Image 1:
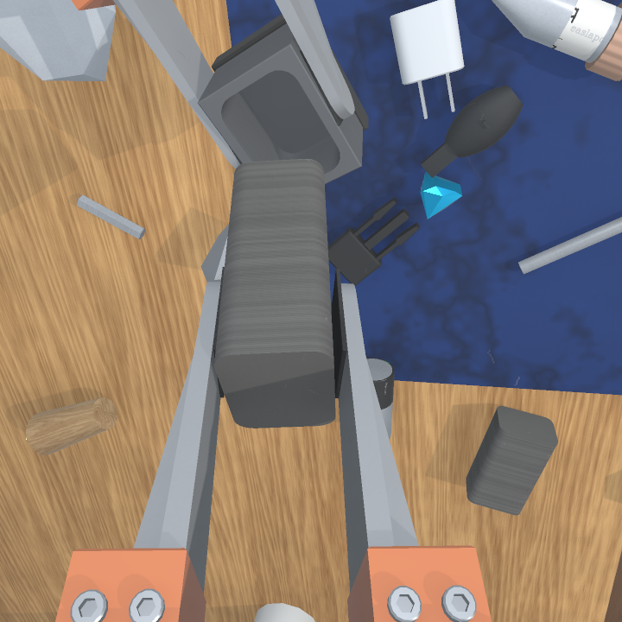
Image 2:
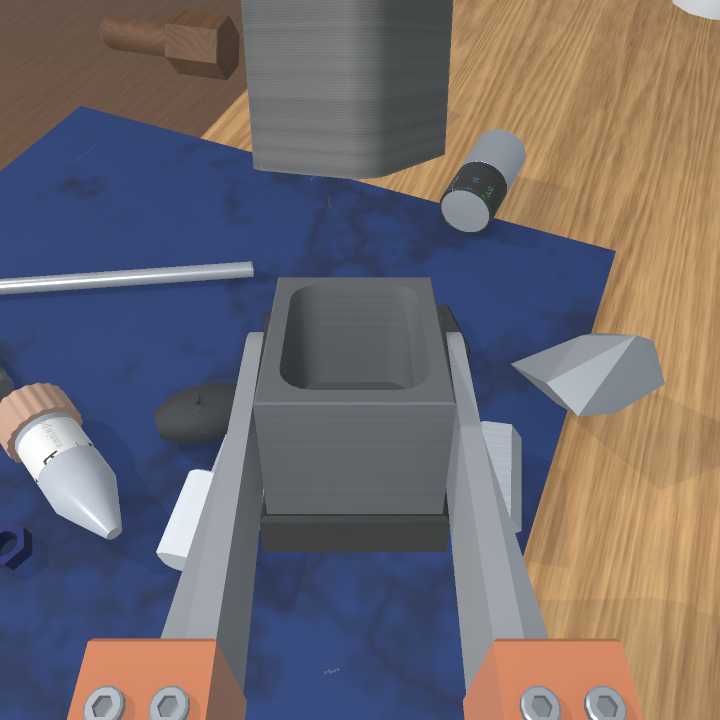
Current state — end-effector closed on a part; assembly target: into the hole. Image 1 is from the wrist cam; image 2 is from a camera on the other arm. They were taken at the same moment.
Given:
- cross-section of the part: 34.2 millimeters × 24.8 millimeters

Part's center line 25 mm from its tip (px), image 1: (281, 272)
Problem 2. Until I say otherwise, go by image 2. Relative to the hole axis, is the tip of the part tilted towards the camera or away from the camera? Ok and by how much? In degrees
11° towards
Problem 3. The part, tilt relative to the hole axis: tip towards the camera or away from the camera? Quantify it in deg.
11° towards
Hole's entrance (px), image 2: (354, 330)
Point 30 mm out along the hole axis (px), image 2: (354, 188)
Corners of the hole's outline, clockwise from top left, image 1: (213, 107), (286, 61), (347, 162), (277, 197)
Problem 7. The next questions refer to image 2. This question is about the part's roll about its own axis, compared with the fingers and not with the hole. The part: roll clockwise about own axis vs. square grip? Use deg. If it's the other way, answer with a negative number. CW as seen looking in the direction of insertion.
-6
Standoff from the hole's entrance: 32.4 mm
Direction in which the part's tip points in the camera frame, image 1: [-0.01, -0.79, 0.61]
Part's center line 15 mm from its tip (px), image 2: (354, 69)
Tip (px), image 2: (354, 159)
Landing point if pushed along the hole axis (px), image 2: (354, 310)
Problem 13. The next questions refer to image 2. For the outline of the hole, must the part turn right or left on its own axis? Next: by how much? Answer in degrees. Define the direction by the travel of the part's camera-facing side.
29° right
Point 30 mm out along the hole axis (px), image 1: (269, 183)
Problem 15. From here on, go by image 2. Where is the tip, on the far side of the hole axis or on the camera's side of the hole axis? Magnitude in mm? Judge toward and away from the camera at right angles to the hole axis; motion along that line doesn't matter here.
7.8 mm to the far side
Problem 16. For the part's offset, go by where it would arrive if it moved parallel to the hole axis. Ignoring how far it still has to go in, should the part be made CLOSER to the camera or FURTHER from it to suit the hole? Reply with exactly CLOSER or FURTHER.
CLOSER
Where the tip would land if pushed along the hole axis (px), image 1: (294, 155)
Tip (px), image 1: (283, 208)
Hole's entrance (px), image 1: (281, 136)
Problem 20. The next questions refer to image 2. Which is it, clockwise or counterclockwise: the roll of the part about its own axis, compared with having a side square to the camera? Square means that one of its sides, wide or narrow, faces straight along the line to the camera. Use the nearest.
Clockwise
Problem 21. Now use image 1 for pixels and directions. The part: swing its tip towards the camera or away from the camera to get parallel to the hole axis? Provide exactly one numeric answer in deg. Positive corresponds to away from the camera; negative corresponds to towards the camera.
7
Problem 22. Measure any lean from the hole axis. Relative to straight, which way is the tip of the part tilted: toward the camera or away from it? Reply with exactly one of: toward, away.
toward
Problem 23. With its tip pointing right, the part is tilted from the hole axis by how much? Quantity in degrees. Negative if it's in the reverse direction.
-8
